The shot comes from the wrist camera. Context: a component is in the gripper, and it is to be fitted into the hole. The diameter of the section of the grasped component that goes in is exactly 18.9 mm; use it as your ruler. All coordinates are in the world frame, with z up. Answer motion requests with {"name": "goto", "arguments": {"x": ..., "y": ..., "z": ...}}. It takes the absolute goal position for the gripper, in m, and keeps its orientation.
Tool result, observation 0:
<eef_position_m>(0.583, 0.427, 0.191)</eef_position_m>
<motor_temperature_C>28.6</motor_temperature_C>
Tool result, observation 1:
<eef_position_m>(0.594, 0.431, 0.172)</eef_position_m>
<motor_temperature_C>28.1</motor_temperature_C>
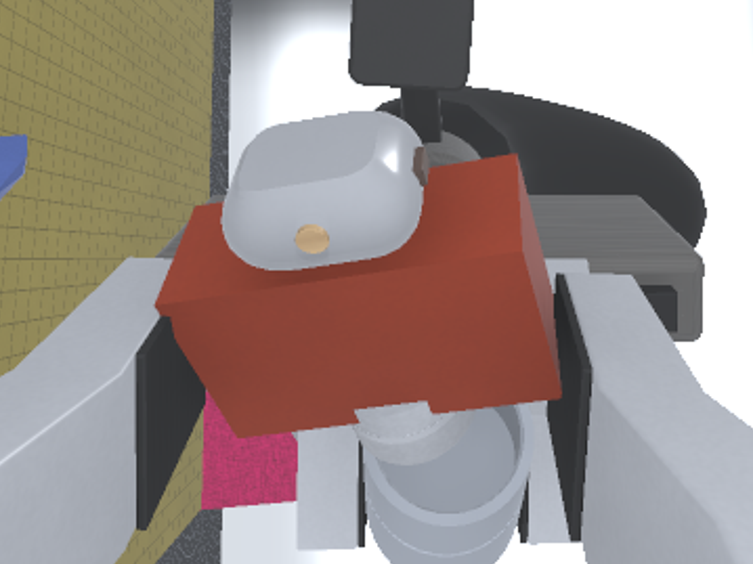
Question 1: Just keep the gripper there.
{"name": "goto", "arguments": {"x": 0.594, "y": 0.431, "z": 0.172}}

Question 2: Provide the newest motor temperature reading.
28.1 C

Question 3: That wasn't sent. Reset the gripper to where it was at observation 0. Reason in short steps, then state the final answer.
Now at (0.594, 0.431, 0.172)
Move by (-0.011, -0.004, 0.019)
x: 0.594 - 0.011 = 0.583
y: 0.431 - 0.004 = 0.427
z: 0.172 + 0.019 = 0.191
Answer: {"name": "goto", "arguments": {"x": 0.583, "y": 0.427, "z": 0.191}}
